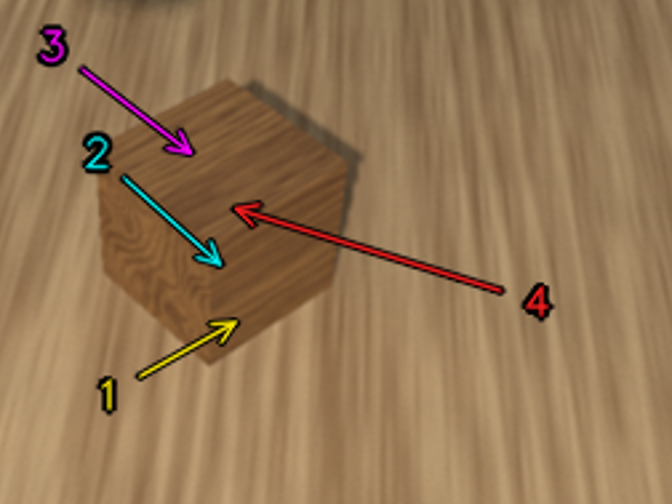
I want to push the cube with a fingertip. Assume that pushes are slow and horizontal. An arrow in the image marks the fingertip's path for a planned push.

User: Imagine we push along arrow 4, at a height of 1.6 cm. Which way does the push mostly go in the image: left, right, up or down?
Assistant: left

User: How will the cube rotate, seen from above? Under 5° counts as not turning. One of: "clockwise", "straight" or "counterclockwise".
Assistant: counterclockwise
